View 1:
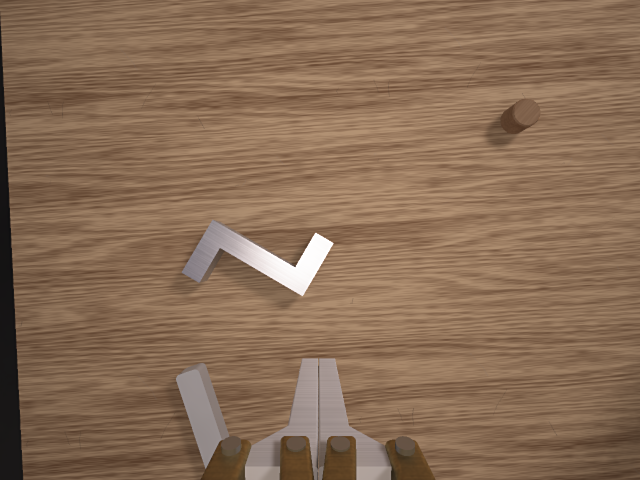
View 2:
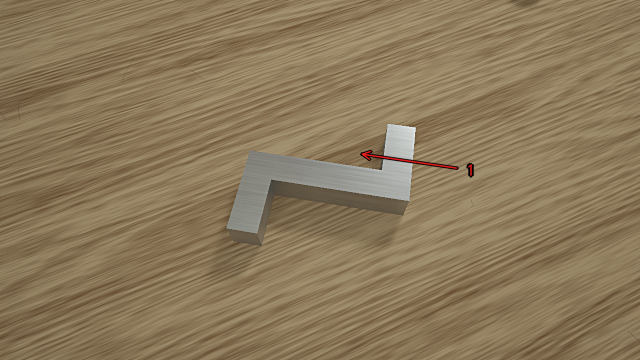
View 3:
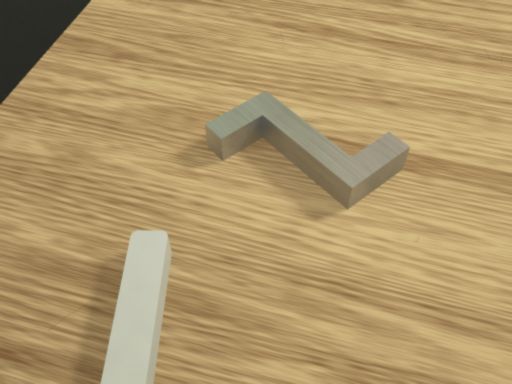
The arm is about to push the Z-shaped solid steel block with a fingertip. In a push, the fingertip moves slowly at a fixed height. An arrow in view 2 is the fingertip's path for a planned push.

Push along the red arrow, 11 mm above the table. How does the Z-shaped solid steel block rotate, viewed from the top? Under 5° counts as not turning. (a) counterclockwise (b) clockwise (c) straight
a
